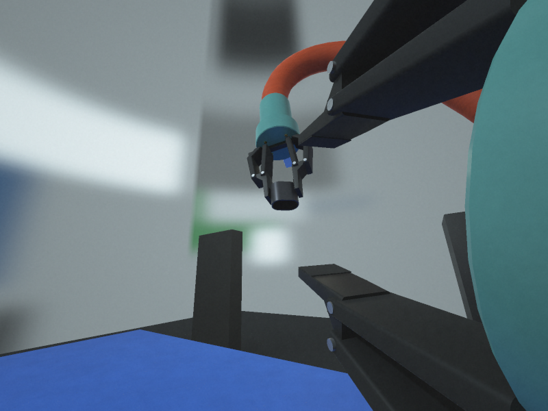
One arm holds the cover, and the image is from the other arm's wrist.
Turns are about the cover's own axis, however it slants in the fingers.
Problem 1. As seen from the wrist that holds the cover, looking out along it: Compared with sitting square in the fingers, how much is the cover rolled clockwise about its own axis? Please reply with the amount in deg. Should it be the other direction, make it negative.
-28
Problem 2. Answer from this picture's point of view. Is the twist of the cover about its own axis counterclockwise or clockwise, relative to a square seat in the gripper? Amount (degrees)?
28° clockwise
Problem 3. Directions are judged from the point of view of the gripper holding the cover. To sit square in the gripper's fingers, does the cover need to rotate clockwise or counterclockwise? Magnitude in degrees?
28° clockwise
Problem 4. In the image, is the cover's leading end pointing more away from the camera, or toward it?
toward
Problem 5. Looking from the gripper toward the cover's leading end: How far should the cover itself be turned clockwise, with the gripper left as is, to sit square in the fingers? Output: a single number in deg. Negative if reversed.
28
